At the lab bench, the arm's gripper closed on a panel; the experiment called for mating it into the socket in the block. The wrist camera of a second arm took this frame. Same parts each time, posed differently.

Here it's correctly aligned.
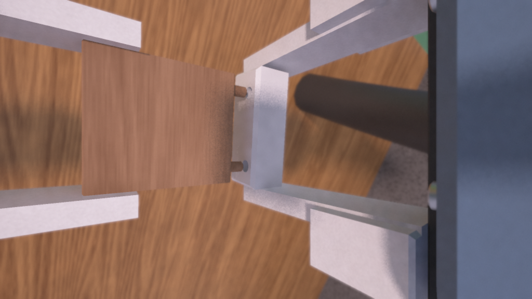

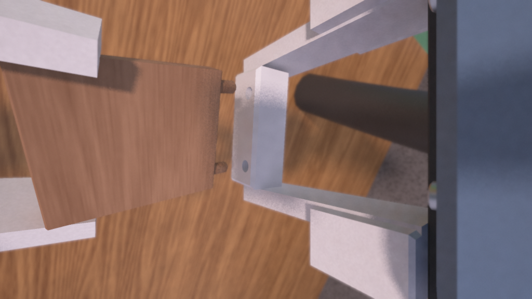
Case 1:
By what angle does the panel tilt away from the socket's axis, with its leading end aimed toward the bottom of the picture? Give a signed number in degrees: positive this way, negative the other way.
-7

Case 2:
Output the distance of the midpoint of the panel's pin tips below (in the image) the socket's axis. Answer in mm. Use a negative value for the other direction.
0
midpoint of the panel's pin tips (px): (229, 129)
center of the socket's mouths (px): (246, 130)

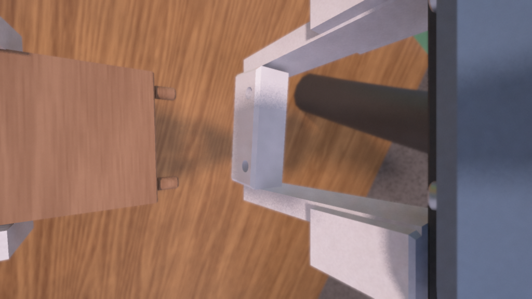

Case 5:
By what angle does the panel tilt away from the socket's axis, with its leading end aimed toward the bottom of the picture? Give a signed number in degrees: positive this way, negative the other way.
-2

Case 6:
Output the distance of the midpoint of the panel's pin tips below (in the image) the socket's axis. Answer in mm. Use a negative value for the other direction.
4
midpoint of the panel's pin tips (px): (176, 138)
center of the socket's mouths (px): (246, 130)

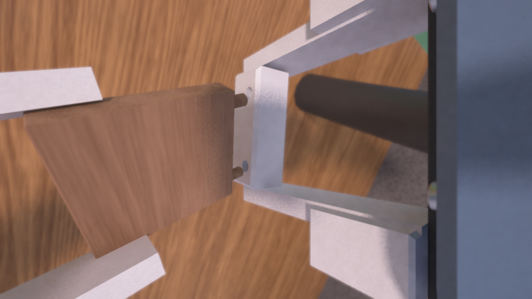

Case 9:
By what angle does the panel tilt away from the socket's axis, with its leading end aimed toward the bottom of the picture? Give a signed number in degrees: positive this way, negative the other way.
-17

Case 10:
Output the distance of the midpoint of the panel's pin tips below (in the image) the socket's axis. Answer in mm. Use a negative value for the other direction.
3
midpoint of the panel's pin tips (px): (242, 138)
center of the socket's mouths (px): (246, 130)

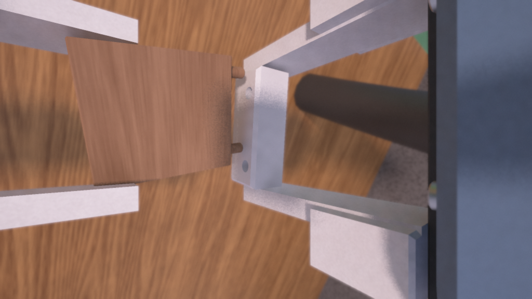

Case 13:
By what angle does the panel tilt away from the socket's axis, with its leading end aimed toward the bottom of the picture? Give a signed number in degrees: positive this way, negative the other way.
-8

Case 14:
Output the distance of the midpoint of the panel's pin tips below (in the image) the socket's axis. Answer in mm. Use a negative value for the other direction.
-7
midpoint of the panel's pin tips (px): (242, 112)
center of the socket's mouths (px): (246, 130)
